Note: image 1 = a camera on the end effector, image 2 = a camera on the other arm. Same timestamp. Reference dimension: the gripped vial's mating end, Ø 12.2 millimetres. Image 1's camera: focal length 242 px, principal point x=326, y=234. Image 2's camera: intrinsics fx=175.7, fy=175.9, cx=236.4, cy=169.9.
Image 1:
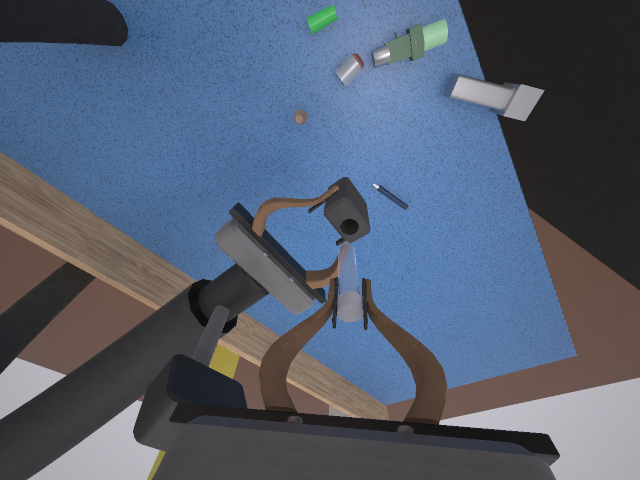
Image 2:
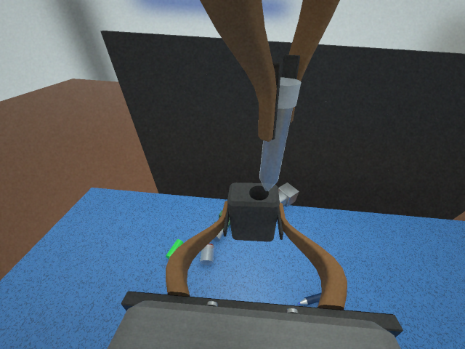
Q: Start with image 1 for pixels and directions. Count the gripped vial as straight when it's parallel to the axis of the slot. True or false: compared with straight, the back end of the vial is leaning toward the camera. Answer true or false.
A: false

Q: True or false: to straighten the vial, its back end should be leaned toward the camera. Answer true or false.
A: true

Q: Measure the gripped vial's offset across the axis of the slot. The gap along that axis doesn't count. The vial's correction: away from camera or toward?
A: Toward the camera.

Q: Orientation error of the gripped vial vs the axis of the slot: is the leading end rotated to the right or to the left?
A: Left

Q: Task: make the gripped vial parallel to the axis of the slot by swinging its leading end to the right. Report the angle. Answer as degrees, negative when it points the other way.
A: 3

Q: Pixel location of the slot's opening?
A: x=349, y=227

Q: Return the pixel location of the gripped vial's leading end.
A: x=346, y=242

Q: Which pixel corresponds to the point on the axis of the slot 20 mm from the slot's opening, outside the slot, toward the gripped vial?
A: x=349, y=240

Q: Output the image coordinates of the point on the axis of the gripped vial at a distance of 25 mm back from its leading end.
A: x=347, y=263

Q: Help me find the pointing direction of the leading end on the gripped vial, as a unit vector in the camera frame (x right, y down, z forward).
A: [0.03, -0.55, 0.84]

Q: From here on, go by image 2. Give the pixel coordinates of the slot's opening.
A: x=258, y=192

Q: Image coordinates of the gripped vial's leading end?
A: x=266, y=189

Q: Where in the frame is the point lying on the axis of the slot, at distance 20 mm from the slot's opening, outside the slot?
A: x=259, y=172

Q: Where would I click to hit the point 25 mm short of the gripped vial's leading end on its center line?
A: x=271, y=160

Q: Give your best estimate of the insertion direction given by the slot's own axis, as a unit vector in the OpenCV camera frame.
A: [0.05, 0.76, 0.65]

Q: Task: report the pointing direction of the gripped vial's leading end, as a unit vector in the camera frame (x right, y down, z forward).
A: [0.00, 0.77, 0.64]

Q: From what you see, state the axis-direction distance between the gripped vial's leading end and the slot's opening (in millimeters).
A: 10.5

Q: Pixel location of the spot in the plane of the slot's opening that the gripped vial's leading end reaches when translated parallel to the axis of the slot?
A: x=266, y=199

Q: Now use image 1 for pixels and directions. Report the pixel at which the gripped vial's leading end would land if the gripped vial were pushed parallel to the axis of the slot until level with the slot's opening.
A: x=346, y=235

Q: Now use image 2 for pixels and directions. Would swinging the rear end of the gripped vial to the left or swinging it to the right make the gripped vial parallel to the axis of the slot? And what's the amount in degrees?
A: 3° left
